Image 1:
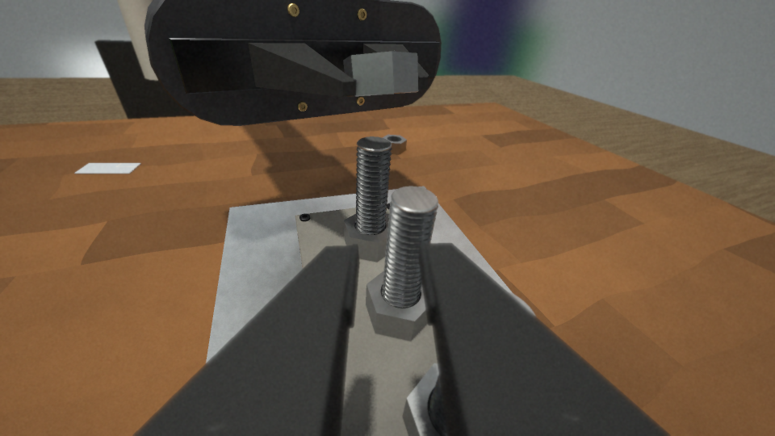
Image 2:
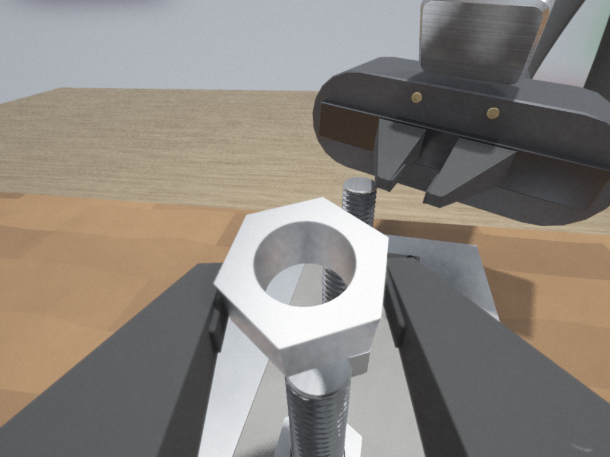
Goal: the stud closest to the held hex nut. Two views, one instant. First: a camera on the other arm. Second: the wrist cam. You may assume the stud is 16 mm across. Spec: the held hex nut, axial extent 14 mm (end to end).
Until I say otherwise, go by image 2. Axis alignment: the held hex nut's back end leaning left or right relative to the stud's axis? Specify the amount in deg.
0°
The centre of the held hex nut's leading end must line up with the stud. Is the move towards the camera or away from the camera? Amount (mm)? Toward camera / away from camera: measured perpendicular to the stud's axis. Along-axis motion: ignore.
Towards, 0.6 mm
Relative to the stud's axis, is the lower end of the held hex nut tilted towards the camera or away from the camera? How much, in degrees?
Away, 15°
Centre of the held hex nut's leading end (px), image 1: (381, 94)
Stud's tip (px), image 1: (374, 142)
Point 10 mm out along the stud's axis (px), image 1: (375, 120)
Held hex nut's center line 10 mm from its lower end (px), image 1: (380, 67)
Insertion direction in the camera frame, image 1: [-0.07, 0.81, 0.58]
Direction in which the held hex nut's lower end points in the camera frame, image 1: [0.06, 0.92, 0.38]
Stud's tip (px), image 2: (317, 363)
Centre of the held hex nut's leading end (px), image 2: (307, 299)
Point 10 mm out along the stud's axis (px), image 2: (317, 335)
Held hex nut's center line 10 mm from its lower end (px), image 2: (305, 271)
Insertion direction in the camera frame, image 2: [0.02, 0.82, 0.57]
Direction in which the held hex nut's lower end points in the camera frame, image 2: [0.03, 0.64, 0.76]
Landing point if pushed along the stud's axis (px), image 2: (308, 361)
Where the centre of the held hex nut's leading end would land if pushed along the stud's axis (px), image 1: (379, 142)
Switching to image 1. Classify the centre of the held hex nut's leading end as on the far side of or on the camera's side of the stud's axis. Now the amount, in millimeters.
Far side, 0.6 mm
